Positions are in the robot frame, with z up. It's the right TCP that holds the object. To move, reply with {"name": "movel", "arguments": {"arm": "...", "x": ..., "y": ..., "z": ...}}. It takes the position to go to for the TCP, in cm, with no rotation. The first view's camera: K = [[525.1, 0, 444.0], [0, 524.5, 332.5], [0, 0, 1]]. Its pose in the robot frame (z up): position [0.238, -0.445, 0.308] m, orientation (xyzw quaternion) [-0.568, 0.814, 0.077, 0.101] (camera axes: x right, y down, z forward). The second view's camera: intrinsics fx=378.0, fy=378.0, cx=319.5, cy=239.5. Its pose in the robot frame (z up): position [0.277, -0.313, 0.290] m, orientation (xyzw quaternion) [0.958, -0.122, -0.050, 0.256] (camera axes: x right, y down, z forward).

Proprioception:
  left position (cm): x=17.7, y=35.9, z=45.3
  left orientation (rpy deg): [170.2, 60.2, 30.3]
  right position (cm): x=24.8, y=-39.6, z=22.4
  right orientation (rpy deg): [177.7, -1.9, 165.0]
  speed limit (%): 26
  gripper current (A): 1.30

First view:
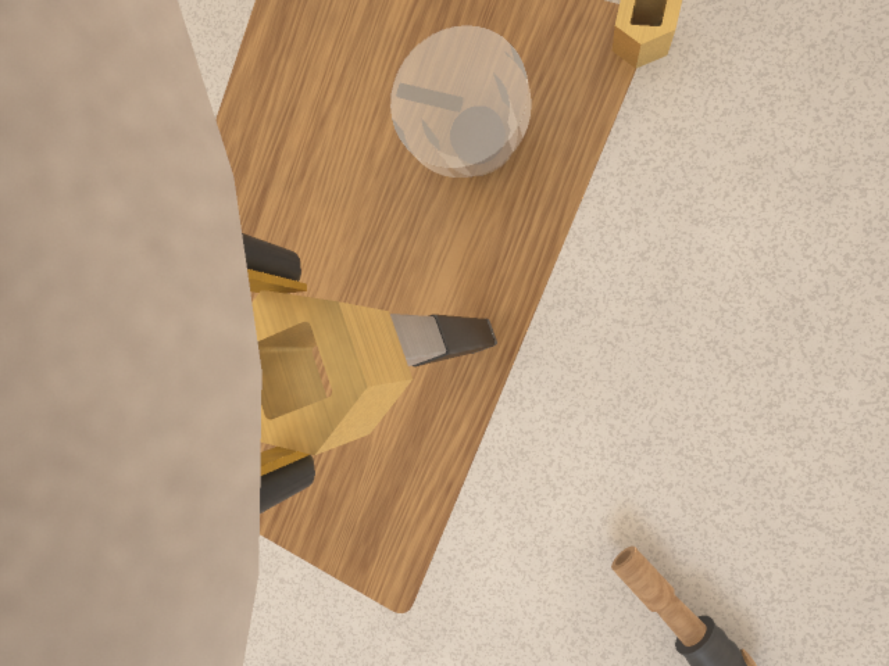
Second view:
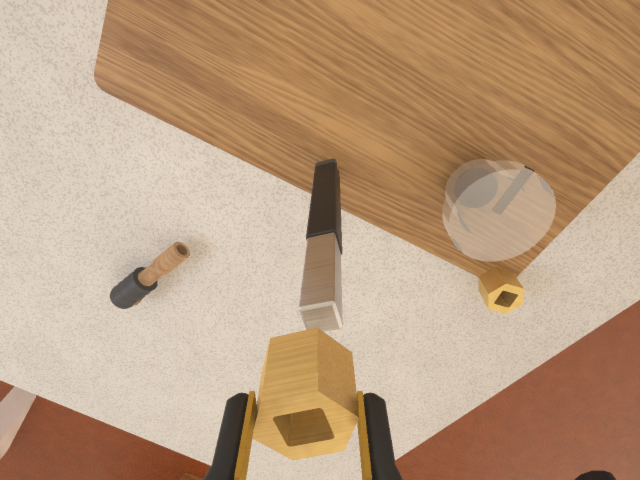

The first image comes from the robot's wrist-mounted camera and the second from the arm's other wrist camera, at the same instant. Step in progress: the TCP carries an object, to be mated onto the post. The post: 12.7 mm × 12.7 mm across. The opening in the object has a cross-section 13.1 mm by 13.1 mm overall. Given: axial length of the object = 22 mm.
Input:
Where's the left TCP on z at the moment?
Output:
45.3

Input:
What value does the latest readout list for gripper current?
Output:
1.30 A
